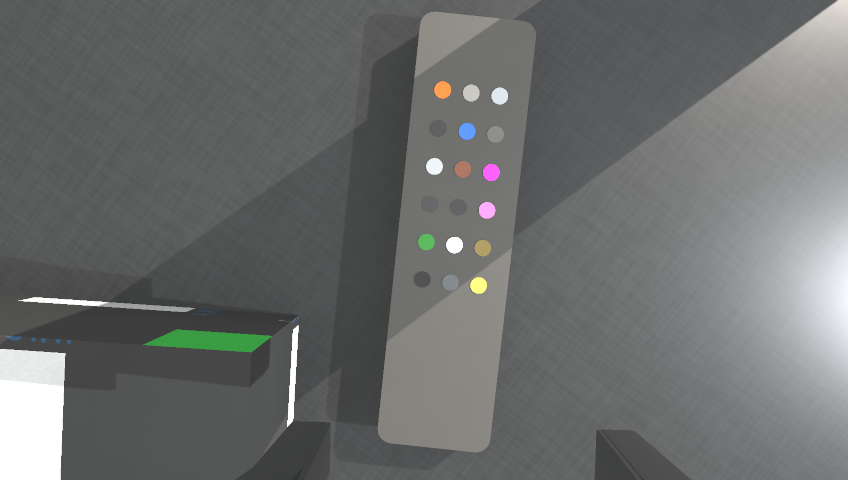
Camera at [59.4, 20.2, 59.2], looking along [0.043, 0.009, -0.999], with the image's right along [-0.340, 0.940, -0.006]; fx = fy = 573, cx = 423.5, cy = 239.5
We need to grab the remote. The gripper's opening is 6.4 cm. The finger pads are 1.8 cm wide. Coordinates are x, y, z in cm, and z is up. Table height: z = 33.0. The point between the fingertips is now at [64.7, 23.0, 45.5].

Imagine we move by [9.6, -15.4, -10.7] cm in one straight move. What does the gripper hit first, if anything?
The box

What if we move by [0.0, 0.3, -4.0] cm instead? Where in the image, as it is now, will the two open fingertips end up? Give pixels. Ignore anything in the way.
[361, 406] and [567, 412]

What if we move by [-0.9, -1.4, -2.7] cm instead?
[309, 374] and [531, 380]

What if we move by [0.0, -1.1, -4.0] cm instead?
[319, 391] and [524, 397]

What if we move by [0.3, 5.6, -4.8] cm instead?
[514, 461] and [711, 466]
